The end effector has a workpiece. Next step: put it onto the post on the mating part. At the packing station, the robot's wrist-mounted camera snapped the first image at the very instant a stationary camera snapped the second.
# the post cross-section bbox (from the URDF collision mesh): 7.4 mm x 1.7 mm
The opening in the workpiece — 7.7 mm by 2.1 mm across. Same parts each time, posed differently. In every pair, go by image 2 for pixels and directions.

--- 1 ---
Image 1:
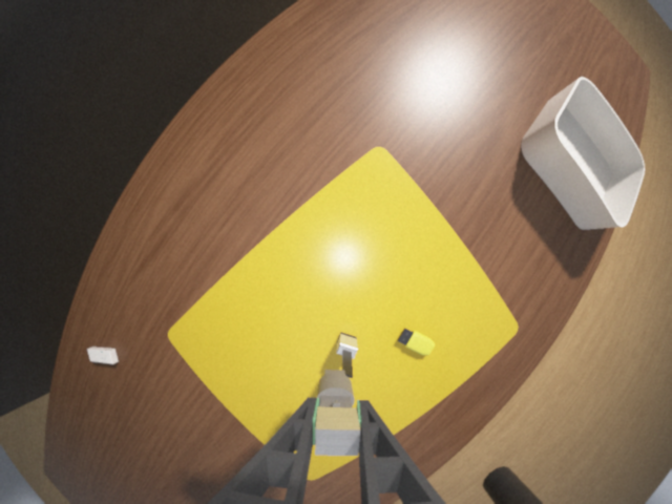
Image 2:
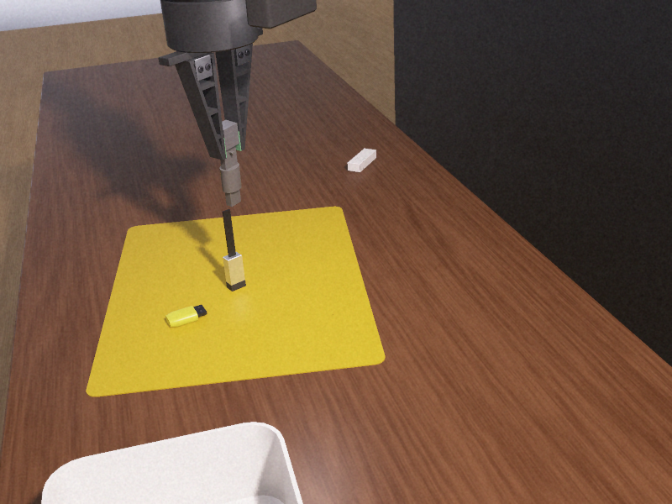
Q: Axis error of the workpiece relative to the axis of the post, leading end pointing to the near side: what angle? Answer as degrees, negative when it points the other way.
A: -5
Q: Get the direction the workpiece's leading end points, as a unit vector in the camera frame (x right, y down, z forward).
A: [0.03, 0.83, 0.55]
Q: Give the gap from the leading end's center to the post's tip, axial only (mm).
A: 4.3 mm

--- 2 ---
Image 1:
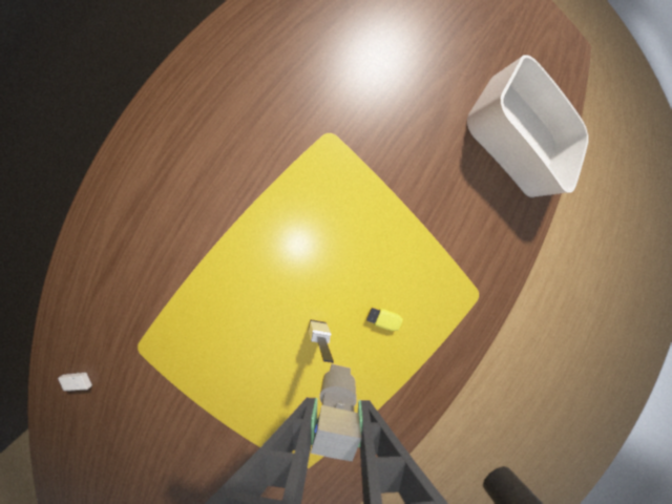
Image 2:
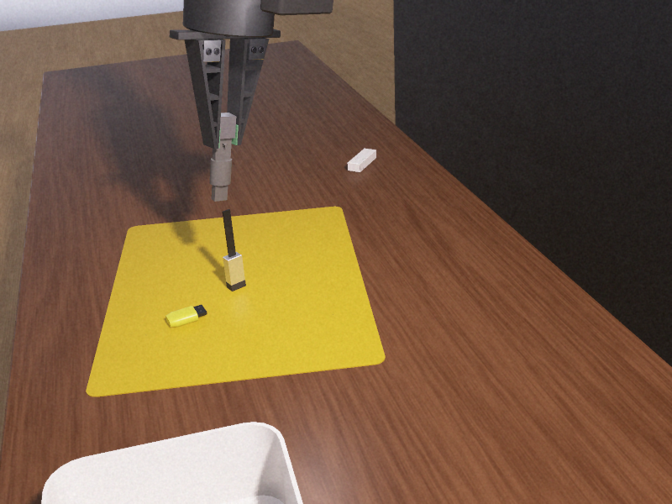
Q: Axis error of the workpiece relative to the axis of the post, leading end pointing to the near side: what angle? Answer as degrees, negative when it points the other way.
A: 5
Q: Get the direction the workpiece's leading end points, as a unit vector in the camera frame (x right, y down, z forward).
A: [-0.11, 0.92, 0.38]
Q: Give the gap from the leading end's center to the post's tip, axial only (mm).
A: 12.5 mm
